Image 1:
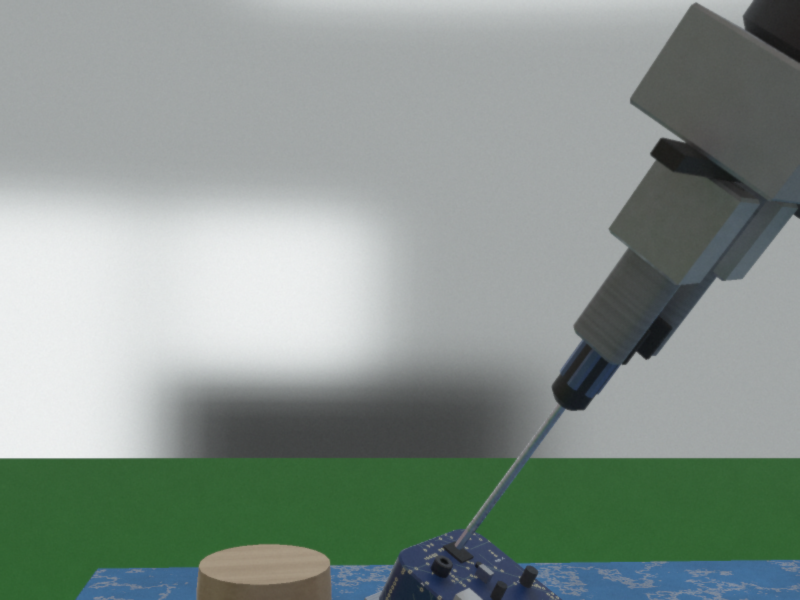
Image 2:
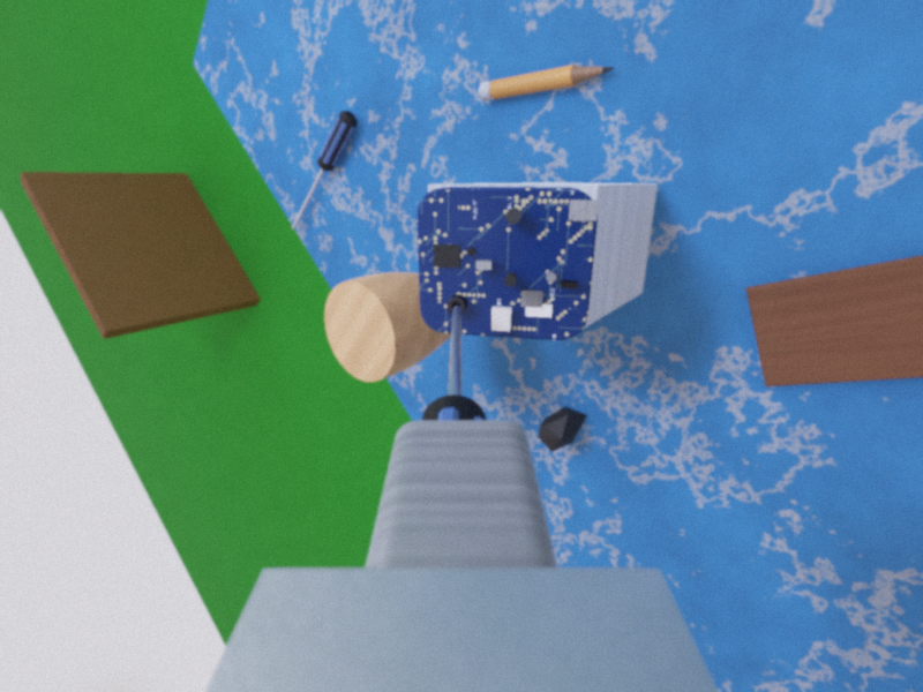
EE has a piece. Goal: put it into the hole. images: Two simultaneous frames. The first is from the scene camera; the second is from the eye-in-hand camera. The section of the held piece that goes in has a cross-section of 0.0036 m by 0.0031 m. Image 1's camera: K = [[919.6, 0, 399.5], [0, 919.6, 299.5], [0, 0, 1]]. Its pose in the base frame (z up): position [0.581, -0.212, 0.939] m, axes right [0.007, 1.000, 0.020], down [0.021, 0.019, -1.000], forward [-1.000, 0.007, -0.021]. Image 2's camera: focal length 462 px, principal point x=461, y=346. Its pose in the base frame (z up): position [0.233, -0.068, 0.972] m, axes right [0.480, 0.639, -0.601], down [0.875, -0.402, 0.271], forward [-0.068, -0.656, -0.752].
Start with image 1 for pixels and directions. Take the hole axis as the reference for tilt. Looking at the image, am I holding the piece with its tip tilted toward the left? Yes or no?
Yes
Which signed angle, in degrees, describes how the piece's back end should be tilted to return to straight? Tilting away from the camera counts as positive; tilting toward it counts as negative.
+7°
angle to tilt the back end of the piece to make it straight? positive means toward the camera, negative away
-7°
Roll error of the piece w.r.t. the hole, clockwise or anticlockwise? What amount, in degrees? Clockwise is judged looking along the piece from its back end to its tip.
Hard to tell from this view: somewhere between 10 degrees clockwise and 22 degrees anticlockwise. A closer look or another angle would help.
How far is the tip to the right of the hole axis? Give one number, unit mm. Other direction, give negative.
2
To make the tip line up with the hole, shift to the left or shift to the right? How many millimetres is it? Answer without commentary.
2 mm left
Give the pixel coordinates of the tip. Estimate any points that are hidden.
x=458, y=546
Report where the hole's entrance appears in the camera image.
x=444, y=561
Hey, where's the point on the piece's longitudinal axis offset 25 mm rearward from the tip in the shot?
x=489, y=504
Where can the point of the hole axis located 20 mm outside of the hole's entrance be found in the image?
x=463, y=521
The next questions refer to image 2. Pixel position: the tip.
x=457, y=309
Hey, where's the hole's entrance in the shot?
x=456, y=306
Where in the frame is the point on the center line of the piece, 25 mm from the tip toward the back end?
x=456, y=332
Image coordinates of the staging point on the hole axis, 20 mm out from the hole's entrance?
x=445, y=320
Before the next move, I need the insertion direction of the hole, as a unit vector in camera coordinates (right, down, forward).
[0.18, -0.33, 0.93]
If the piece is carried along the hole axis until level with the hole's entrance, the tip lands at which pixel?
x=461, y=304
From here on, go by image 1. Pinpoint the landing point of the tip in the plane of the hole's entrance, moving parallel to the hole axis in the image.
x=449, y=563
